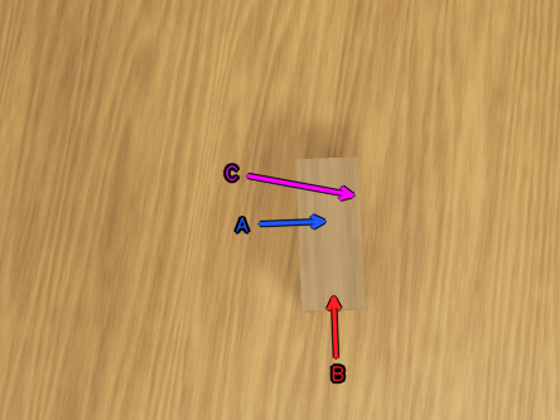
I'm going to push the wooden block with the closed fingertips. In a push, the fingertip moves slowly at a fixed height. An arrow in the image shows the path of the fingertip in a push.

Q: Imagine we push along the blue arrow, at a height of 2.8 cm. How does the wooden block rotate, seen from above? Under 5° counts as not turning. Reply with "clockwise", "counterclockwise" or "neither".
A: clockwise
